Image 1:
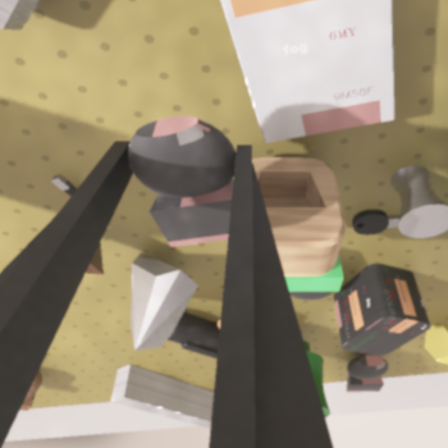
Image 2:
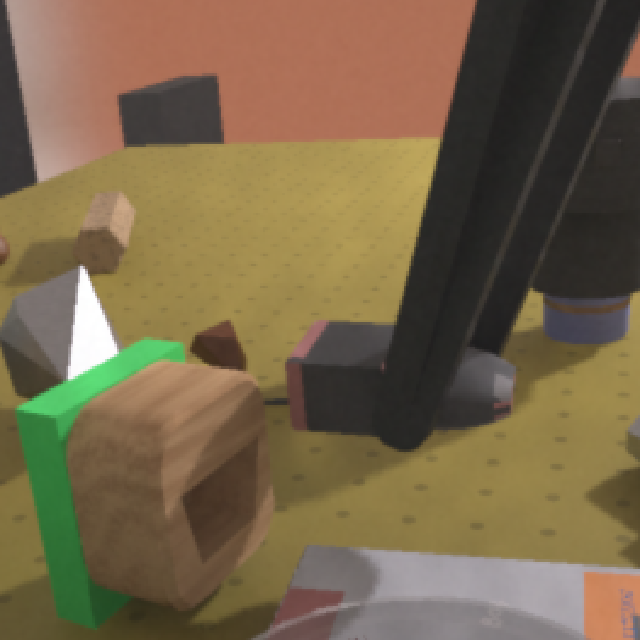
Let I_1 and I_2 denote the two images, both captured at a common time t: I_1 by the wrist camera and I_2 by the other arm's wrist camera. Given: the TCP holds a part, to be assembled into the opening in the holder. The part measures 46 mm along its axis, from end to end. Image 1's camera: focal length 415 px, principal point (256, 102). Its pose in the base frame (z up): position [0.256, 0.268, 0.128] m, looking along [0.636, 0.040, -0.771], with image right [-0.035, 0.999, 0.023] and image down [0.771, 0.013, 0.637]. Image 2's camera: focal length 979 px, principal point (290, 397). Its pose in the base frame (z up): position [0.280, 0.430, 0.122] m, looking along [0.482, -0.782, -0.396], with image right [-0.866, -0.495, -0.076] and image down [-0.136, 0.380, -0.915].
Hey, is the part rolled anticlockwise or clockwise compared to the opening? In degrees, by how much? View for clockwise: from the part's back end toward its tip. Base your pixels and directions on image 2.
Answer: clockwise, 2 deg
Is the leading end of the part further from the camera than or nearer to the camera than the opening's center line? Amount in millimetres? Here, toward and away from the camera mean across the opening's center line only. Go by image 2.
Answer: further, 15.6 mm
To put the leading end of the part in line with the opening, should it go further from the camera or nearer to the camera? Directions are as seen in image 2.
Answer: nearer
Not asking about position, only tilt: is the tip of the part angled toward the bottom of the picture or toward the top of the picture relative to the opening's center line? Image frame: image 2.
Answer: down
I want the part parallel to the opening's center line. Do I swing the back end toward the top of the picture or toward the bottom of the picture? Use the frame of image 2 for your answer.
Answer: down
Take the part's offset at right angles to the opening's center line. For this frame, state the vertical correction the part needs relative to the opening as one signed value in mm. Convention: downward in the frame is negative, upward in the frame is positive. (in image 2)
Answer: -29.3 mm
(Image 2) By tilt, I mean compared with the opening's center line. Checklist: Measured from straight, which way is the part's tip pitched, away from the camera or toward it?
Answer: The tip is pitched 15° toward the camera.
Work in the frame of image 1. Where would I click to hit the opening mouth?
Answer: (287, 188)
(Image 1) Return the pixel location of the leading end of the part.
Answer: (212, 221)
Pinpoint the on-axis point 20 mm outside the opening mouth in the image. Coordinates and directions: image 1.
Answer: (291, 153)
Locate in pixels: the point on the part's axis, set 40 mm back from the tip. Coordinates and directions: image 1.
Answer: (173, 140)
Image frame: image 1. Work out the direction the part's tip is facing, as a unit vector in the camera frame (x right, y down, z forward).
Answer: [0.23, 0.77, 0.59]
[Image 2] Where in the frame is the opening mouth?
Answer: (225, 502)
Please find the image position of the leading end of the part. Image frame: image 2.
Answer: (300, 376)
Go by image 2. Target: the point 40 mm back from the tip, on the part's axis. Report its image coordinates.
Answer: (485, 388)
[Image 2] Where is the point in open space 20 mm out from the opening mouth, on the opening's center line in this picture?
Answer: (310, 522)
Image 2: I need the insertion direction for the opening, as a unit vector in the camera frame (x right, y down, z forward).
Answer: [-0.87, -0.14, 0.48]
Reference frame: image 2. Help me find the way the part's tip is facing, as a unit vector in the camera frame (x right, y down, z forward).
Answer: [-0.97, -0.07, 0.24]
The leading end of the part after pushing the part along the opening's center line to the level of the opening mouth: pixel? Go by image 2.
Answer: (286, 374)
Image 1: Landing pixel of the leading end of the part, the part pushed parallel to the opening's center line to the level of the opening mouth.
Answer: (213, 227)
